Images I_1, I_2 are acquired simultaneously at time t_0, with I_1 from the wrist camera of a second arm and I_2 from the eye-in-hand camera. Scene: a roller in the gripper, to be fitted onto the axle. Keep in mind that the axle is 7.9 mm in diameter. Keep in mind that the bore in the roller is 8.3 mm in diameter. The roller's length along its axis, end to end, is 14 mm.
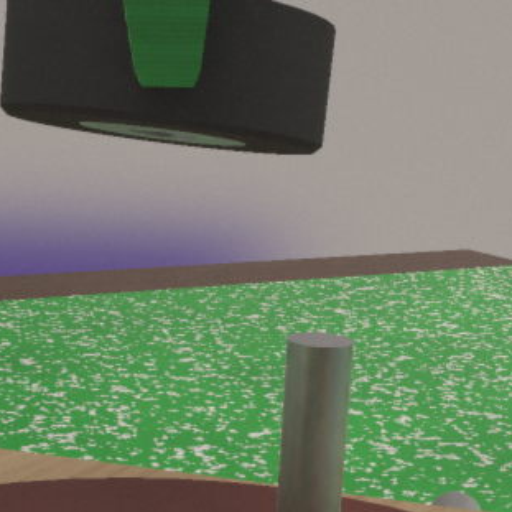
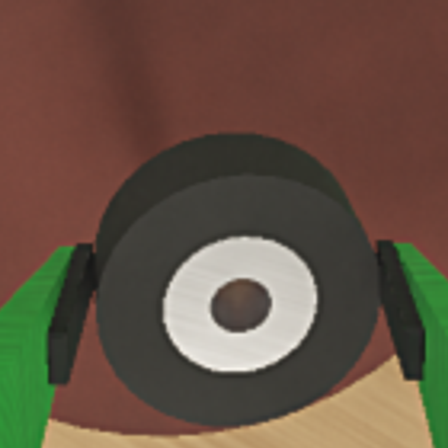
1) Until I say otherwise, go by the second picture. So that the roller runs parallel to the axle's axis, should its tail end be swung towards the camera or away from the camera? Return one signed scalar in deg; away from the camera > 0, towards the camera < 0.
-3.6
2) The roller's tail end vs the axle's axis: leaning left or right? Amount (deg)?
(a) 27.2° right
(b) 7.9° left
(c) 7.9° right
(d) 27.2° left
c
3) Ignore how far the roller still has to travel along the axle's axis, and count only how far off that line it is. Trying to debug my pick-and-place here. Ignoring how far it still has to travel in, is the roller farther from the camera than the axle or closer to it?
Closer
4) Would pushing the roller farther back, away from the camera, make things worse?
No
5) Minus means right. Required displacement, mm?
11.2 mm
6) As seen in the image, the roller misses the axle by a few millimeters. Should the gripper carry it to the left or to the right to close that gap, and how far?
To the left, 11.2 mm
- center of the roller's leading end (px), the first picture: (162, 134)
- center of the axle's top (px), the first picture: (320, 339)
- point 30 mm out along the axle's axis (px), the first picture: (339, 73)
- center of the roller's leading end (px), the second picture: (226, 251)
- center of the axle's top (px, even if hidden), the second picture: (149, 297)
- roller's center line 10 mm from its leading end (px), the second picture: (236, 289)
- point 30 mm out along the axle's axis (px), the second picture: (135, 399)
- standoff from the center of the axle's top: 21.4 mm
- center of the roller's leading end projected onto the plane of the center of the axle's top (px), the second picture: (226, 193)
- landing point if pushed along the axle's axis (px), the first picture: (157, 312)
